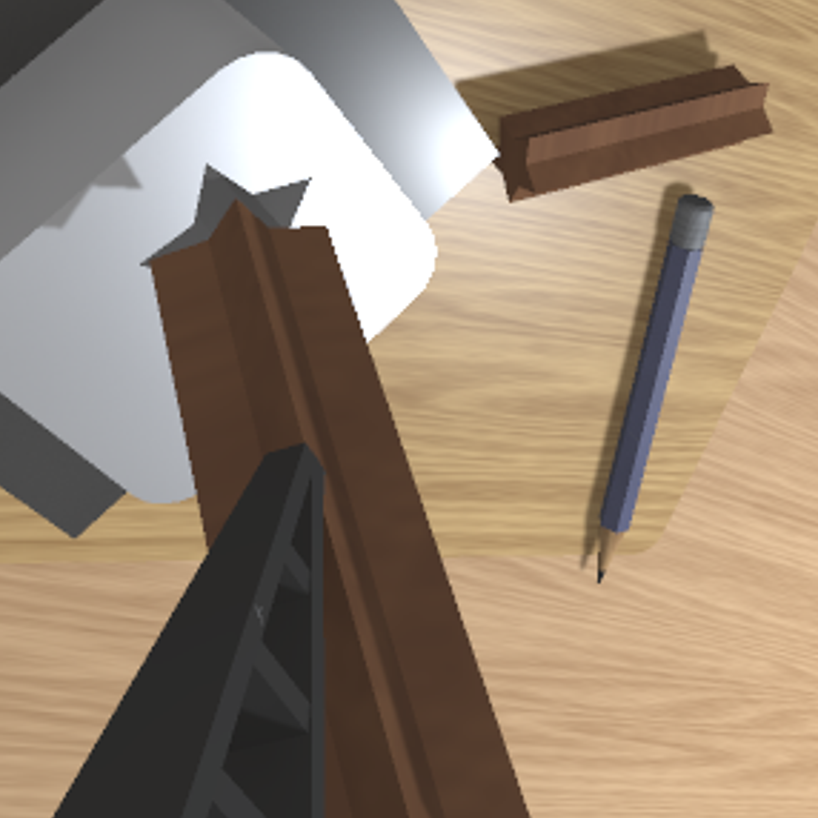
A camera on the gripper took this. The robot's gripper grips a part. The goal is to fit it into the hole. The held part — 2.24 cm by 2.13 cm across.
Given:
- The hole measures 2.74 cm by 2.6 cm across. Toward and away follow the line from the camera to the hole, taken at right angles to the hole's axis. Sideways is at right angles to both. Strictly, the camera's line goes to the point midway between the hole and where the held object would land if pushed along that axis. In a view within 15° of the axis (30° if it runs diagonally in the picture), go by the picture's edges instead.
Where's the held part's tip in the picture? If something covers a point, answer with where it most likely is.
(240, 261)
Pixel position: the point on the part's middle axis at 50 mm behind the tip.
(341, 635)
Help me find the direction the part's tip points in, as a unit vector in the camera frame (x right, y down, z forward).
[-0.28, -0.67, 0.69]
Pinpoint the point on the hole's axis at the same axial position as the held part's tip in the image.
(287, 305)
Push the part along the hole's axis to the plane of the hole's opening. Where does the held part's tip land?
(192, 201)
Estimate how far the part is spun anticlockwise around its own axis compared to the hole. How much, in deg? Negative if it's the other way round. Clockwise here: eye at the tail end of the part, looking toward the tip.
-10
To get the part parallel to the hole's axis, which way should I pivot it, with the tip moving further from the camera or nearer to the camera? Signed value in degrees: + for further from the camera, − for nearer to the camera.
10
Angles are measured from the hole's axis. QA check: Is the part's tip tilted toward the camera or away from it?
The tip is tilted 10° toward the camera.
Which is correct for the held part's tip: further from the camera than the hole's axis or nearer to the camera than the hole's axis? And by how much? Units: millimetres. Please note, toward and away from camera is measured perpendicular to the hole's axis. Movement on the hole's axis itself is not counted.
nearer, 10.4 mm
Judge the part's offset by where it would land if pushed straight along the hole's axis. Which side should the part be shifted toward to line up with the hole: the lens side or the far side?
the far side
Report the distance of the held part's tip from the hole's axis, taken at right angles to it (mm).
10.5 mm
